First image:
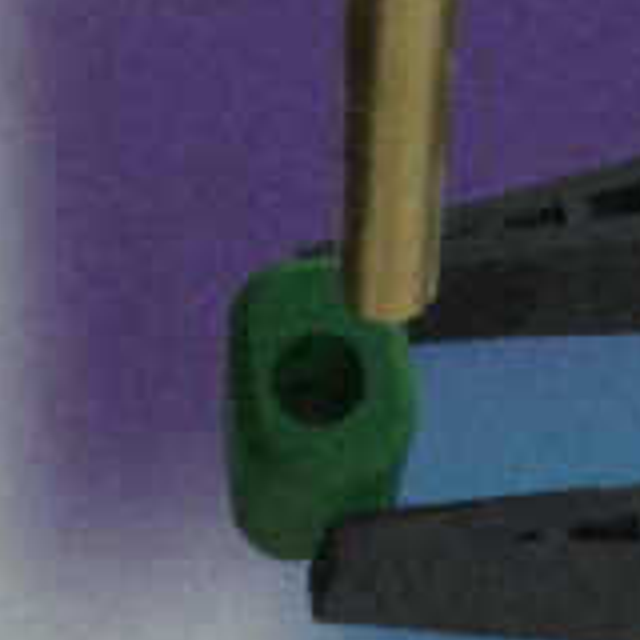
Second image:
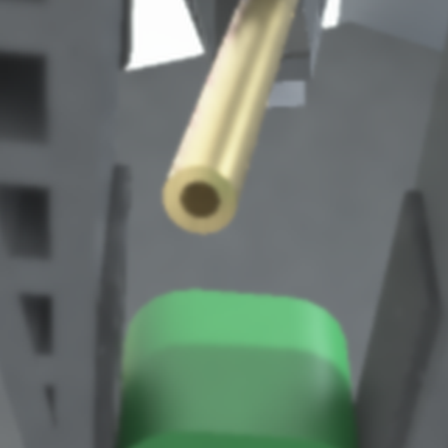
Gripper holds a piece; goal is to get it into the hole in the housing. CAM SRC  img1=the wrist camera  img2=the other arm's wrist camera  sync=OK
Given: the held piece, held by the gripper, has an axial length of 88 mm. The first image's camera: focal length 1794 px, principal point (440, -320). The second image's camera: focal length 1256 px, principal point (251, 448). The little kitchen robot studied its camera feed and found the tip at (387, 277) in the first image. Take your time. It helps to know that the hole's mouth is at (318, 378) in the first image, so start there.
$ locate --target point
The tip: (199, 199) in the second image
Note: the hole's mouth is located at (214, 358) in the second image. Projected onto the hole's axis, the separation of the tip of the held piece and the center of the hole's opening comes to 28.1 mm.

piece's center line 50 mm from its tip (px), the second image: (248, 60)
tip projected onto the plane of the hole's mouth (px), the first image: (364, 394)
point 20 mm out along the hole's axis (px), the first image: (331, 297)

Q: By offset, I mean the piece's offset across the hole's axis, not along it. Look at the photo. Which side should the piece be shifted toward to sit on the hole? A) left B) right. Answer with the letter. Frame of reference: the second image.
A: B

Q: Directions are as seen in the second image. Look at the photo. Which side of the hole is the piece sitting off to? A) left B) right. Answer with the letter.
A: A
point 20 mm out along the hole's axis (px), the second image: (214, 264)
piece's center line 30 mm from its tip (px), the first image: (398, 75)
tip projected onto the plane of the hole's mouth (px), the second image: (197, 323)
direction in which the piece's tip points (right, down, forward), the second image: [-0.13, 0.61, -0.78]

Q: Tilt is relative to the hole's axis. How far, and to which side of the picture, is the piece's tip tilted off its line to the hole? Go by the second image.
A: 8.5° to the left

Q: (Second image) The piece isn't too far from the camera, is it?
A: No, it isn't.

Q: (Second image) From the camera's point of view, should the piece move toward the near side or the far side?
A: Toward the far side.

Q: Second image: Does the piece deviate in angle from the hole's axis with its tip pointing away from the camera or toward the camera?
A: toward

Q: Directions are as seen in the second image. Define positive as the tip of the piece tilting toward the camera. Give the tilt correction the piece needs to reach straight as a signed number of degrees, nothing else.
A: -2.7

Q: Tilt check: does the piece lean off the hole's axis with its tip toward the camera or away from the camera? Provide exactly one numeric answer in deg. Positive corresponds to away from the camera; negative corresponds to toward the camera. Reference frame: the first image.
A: -7.7
